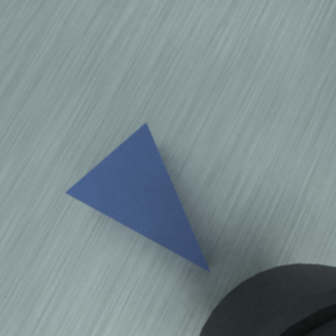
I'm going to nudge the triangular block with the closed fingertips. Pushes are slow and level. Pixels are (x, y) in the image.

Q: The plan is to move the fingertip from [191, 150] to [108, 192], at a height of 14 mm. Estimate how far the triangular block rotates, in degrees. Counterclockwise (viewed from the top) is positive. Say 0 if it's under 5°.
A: 66
